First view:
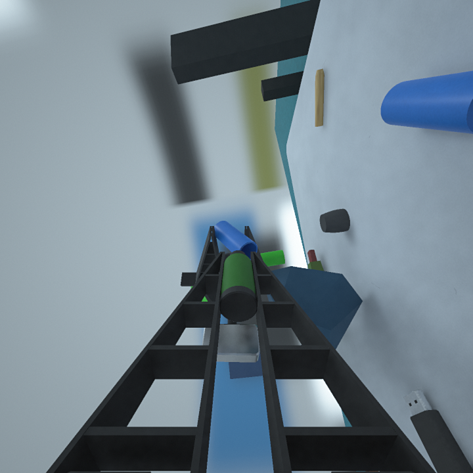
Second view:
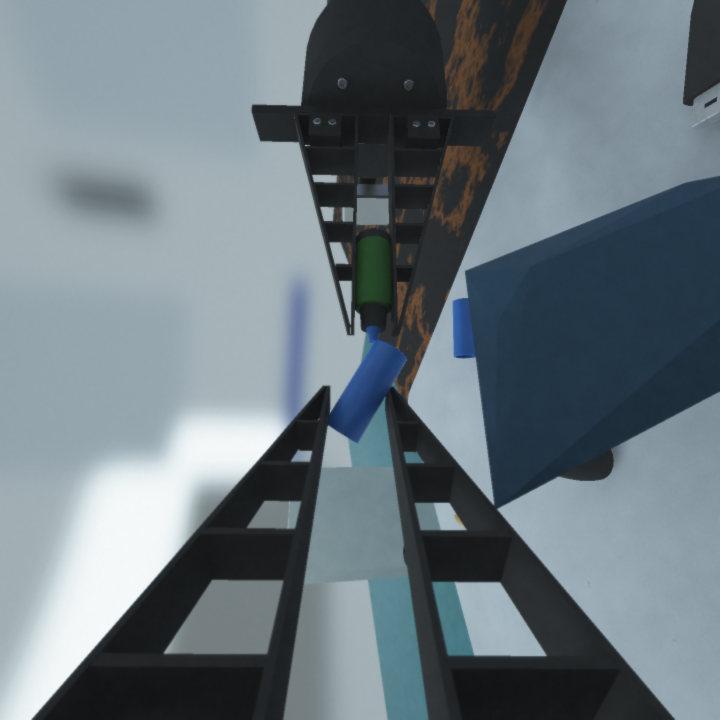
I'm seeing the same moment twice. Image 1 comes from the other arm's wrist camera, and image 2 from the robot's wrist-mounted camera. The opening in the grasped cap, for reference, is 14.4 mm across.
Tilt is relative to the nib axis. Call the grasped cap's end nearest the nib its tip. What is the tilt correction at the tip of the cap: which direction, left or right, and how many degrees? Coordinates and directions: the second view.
Left, 31°

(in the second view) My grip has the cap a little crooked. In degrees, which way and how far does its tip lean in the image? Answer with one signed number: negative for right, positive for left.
-31°

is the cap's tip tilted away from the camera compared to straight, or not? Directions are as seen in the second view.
no

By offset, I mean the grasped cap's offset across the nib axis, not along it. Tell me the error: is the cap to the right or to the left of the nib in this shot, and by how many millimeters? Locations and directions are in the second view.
To the right, 7.7 millimeters
